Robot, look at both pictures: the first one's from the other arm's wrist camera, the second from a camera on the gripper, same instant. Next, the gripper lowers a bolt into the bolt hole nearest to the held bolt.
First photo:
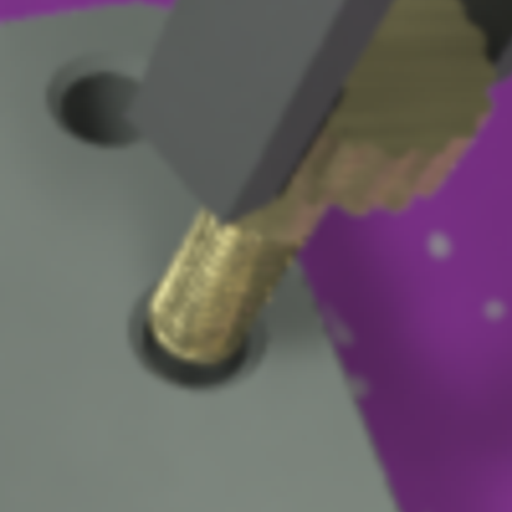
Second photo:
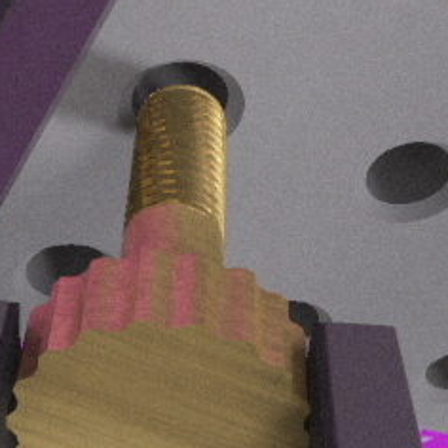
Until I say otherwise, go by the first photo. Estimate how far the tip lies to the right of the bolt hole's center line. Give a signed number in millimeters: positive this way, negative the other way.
-1

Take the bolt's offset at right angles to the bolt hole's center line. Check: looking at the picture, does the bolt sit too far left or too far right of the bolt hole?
Too far left

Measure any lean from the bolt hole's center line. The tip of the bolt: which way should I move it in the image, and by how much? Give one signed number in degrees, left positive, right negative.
-11°

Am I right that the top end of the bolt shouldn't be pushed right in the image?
Yes
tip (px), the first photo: (195, 322)
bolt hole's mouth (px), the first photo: (198, 332)
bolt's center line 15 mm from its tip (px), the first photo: (235, 254)
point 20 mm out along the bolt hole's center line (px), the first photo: (219, 233)
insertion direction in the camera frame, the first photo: [-0.05, 0.47, 0.88]
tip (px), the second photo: (182, 119)
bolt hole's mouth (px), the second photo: (181, 109)
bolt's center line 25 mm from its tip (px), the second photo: (173, 237)
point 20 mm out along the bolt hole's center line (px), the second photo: (195, 217)
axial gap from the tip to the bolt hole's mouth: 1 mm
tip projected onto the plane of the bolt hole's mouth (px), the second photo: (181, 113)
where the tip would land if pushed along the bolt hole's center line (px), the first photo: (193, 327)
